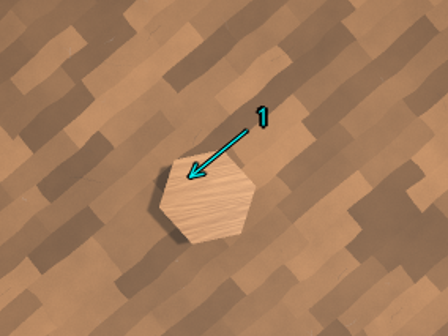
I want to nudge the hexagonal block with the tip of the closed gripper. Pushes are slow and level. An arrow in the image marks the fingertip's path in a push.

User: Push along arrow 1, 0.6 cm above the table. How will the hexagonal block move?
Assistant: It slides, and turns counterclockwise by about 35° (seen from above).
